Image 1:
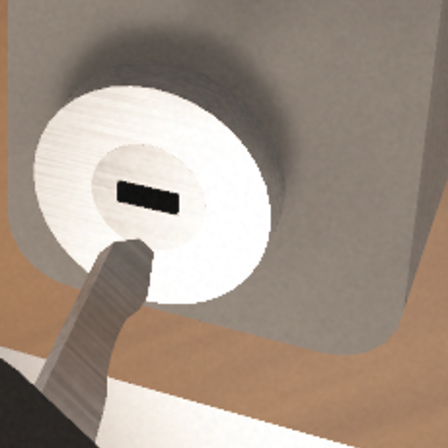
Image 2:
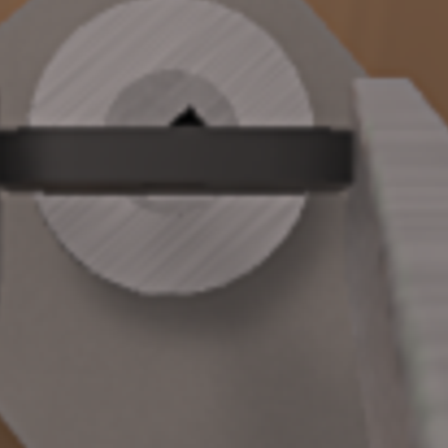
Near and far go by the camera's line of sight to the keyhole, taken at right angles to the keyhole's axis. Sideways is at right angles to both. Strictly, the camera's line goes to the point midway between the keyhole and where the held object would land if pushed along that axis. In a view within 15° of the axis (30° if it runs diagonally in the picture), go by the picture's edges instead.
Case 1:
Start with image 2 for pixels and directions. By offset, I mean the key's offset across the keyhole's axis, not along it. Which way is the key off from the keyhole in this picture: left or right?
left
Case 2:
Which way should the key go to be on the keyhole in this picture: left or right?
right
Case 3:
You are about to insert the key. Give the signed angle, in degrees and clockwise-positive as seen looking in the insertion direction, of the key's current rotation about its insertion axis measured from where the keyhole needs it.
+41°
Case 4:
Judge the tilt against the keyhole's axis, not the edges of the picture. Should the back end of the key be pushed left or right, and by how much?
Right, 5°
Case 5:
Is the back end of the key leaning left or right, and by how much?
Left, 5°
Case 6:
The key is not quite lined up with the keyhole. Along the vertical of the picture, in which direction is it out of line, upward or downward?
Downward
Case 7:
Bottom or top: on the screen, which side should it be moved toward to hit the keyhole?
top
